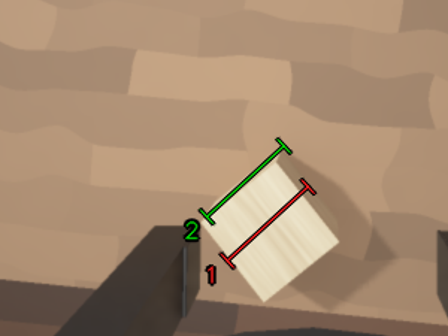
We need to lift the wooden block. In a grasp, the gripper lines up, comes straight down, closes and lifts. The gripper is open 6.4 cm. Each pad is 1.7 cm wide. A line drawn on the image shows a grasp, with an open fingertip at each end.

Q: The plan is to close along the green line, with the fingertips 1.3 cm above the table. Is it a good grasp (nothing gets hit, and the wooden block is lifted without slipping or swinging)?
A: Yes
